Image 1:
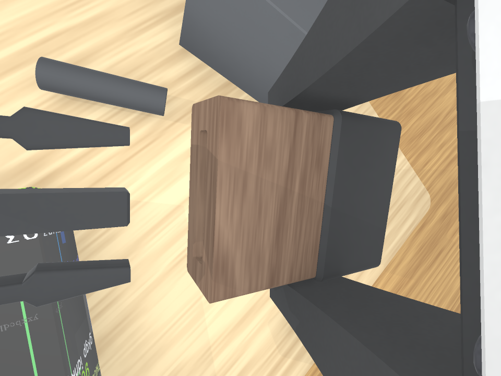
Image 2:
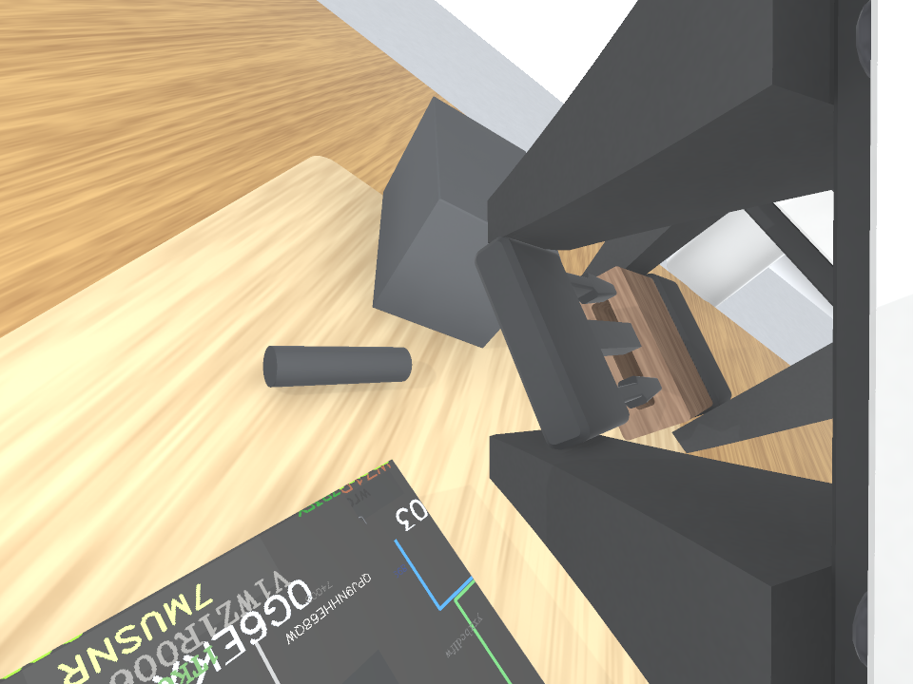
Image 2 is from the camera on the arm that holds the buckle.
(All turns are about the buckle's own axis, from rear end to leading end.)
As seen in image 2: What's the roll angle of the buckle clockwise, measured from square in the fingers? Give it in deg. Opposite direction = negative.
-25

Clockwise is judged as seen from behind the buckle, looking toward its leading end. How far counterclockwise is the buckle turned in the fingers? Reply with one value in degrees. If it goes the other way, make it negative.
25

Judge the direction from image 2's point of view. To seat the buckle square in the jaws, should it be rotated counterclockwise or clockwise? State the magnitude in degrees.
clockwise, 25°
